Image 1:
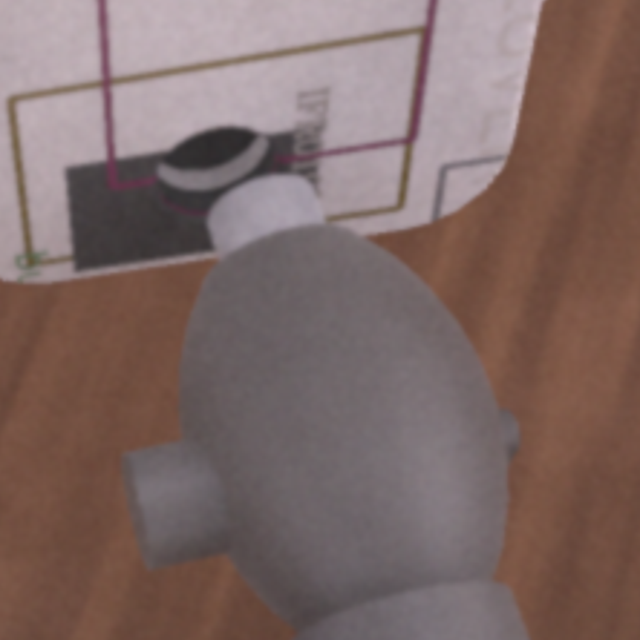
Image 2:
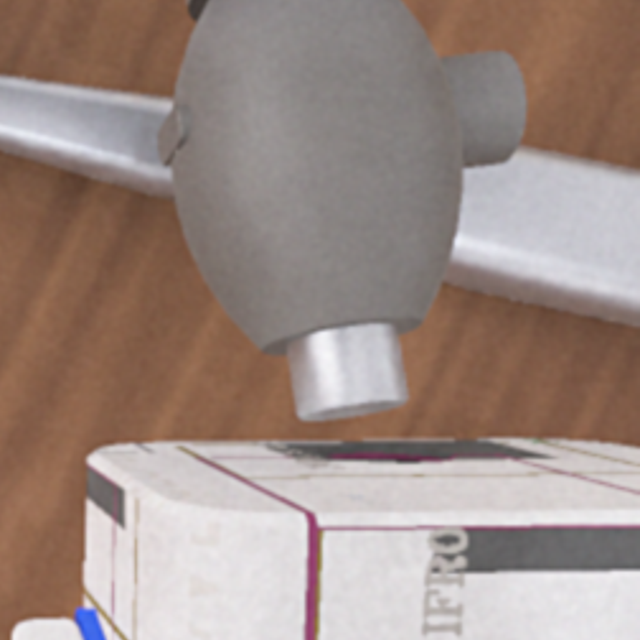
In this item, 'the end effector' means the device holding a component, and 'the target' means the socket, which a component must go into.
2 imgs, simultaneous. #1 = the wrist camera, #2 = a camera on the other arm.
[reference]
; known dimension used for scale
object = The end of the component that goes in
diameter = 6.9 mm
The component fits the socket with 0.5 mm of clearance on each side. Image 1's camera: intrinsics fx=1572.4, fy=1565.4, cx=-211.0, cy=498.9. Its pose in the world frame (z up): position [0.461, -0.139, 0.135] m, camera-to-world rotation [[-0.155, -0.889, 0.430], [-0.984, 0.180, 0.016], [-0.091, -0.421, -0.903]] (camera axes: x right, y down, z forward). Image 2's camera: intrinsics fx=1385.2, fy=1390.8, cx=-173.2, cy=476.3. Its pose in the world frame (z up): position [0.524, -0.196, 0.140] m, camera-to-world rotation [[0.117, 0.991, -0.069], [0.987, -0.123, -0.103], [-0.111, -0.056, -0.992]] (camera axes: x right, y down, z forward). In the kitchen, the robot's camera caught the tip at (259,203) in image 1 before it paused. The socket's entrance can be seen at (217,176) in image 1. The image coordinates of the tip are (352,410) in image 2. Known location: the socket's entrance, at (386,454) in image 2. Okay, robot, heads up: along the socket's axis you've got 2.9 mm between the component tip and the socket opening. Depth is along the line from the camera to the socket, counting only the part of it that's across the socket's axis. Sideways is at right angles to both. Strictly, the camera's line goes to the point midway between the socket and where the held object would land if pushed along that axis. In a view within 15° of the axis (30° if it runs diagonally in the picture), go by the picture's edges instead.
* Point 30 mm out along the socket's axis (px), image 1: (309,542)
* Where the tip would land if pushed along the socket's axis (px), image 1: (251,174)
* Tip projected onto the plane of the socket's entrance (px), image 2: (350,454)
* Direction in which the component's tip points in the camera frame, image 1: [-0.16, -0.91, 0.38]

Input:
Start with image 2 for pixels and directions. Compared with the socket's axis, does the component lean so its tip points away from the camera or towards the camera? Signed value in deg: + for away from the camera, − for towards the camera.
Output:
-12

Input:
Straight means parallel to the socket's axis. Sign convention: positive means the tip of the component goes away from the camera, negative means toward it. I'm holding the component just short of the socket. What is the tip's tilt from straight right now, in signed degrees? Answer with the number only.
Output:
-12
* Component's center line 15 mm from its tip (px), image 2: (316,190)

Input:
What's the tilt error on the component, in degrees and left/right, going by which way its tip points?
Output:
11° right

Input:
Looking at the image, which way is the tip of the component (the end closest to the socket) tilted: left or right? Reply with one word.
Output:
right
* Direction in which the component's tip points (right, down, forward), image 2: [0.11, 0.99, -0.12]
